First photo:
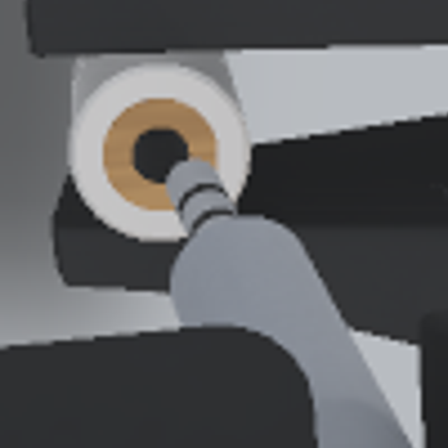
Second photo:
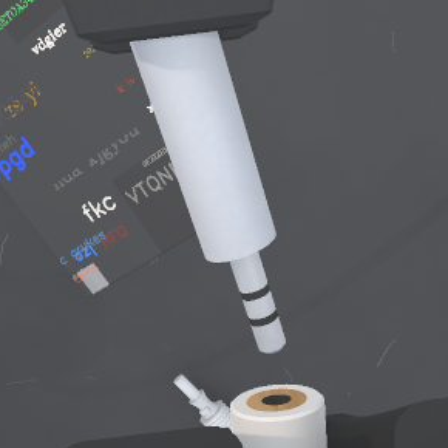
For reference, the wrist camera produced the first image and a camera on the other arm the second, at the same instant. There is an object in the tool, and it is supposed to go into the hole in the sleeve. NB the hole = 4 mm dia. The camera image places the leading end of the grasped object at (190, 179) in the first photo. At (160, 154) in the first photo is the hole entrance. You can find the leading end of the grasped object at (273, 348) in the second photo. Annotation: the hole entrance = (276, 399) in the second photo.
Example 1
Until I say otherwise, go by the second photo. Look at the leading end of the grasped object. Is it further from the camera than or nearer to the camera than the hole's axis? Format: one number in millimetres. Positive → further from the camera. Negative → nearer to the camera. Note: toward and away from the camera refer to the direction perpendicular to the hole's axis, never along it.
-2
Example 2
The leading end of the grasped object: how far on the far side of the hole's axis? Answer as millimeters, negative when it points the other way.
-2
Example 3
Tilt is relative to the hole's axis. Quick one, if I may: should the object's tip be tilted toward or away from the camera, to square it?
Toward
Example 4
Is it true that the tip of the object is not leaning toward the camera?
Yes
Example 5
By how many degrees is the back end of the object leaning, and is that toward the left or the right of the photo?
12°, toward the left.
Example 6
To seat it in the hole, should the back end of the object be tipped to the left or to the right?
right
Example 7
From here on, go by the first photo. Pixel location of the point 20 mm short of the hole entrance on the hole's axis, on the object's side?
(170, 233)
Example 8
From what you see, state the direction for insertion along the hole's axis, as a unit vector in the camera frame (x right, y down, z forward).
[-0.06, -0.35, 0.94]
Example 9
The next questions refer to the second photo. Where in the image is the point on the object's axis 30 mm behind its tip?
(194, 102)
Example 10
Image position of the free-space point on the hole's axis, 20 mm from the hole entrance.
(263, 246)
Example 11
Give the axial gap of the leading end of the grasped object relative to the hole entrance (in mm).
8 mm
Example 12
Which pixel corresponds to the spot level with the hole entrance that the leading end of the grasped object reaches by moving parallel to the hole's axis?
(278, 404)
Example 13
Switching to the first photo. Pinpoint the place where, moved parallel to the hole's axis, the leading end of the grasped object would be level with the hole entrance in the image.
(186, 152)
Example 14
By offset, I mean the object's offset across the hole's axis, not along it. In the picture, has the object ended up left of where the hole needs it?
No
